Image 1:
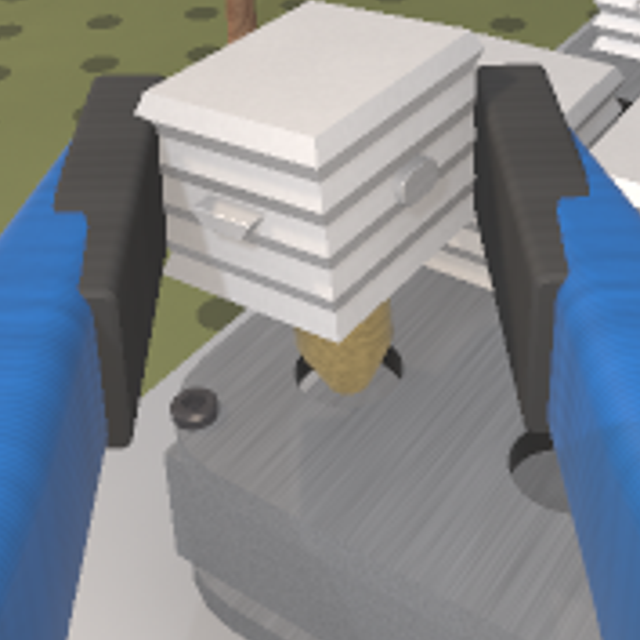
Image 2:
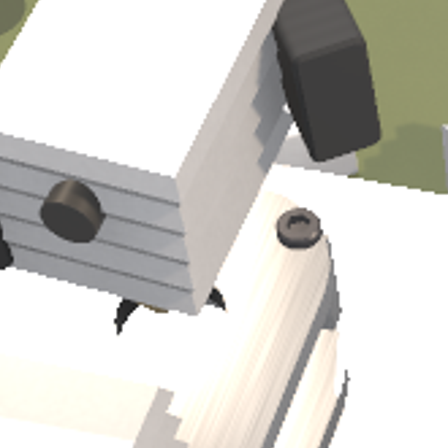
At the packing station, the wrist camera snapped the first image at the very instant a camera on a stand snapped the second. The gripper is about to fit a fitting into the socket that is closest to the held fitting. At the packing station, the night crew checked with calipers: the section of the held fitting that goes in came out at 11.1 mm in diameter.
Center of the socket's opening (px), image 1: (349, 368)
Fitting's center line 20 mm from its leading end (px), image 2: (144, 180)
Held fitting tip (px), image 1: (349, 379)
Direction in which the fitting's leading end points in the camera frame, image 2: [-0.01, 0.56, 0.83]

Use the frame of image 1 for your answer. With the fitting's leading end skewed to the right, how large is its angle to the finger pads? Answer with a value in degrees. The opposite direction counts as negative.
4.7
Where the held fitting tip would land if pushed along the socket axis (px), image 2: (164, 299)
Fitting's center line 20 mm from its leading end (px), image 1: (331, 226)
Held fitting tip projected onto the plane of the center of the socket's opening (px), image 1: (349, 384)
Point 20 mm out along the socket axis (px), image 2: (140, 201)

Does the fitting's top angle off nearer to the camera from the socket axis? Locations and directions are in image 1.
No

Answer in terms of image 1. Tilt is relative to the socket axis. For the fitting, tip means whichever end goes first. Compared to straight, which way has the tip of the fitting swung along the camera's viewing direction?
Toward the camera
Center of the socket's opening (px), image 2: (170, 316)
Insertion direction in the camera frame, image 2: [0.05, 0.57, 0.82]

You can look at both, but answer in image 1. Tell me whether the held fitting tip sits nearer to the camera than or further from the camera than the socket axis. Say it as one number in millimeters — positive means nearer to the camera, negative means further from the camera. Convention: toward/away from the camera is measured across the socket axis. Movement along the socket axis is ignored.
2.6

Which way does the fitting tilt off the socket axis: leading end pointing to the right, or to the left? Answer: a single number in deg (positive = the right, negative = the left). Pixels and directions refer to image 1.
3.1

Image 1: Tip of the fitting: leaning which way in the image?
Right
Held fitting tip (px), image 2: (162, 295)
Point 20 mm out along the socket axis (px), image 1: (341, 221)

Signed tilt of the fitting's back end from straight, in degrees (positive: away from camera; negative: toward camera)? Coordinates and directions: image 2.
-1.6°
